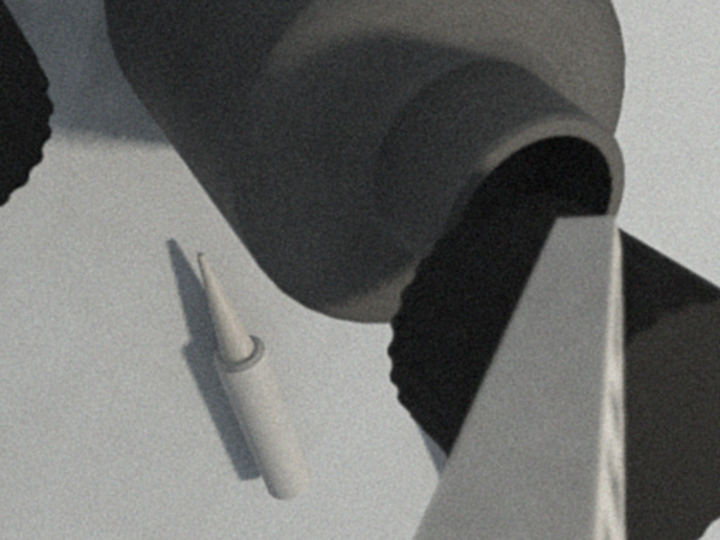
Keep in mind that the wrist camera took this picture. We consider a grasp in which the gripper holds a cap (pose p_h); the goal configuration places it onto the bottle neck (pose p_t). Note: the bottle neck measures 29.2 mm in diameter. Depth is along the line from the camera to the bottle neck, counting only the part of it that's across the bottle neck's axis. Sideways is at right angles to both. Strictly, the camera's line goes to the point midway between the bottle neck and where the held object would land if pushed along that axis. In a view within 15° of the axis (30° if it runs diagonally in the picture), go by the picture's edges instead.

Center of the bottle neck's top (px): (537,219)
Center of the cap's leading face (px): (508,318)
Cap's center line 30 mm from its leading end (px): (662,439)
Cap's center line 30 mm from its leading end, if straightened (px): (654,472)
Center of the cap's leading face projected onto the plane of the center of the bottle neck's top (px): (496,306)

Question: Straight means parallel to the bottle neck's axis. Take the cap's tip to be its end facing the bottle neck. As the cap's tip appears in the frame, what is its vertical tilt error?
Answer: Tip tilted down

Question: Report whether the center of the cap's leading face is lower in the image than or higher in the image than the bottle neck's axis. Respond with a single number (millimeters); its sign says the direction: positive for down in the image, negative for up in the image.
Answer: 12

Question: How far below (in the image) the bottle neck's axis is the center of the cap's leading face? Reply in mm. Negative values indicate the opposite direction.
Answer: 12

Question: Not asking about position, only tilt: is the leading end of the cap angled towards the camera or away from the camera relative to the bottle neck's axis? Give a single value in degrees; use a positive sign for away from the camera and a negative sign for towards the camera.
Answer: 6

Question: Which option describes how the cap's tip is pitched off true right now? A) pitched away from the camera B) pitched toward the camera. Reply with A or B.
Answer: A
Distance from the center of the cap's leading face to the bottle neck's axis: 13 mm
